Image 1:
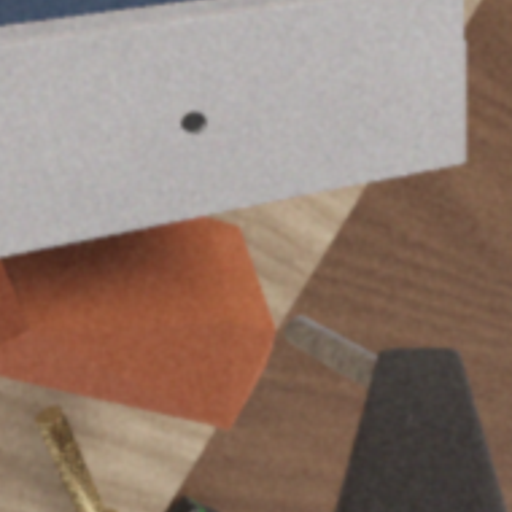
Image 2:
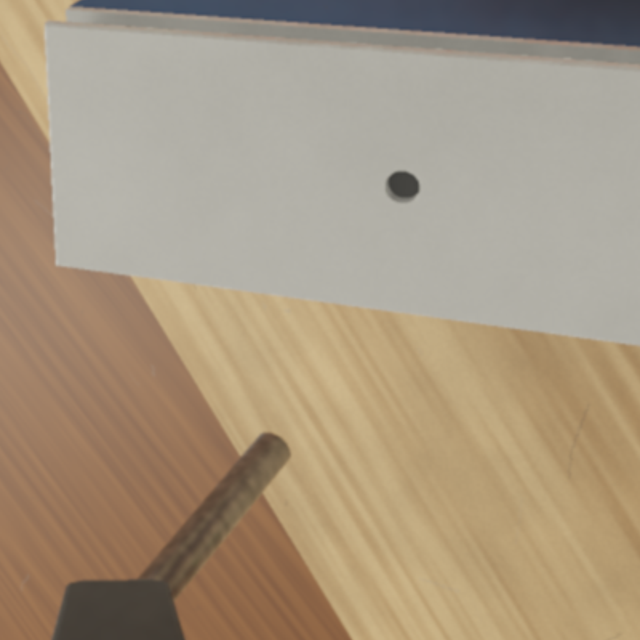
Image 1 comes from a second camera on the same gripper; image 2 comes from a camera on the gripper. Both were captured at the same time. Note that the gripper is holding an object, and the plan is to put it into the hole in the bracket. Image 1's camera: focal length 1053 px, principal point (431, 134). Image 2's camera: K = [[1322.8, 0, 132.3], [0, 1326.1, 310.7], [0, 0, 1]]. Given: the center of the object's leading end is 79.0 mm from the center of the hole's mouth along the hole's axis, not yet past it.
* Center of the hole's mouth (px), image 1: (193, 123)
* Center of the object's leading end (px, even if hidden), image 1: (296, 329)
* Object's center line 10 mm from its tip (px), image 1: (332, 349)
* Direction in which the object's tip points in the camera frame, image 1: [-0.60, -0.14, 0.79]
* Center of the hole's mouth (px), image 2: (402, 187)
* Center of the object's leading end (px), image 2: (276, 444)
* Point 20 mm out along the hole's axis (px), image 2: (379, 234)
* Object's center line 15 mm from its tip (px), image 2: (202, 533)
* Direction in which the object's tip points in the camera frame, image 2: [0.57, -0.55, 0.61]
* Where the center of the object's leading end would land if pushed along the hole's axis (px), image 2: (400, 191)
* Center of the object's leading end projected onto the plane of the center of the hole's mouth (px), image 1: (194, 120)
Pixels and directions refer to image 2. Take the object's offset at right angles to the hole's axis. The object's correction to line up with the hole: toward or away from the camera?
Toward
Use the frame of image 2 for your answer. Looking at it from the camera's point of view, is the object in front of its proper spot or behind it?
behind
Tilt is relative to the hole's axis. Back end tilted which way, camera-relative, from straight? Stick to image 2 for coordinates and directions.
Away from the camera.
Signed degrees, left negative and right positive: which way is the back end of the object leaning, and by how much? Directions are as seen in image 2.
-11°
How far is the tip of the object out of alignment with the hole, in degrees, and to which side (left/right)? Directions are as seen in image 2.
11 degrees, right
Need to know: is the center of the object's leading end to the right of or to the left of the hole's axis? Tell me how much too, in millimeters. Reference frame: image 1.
0.5 mm right
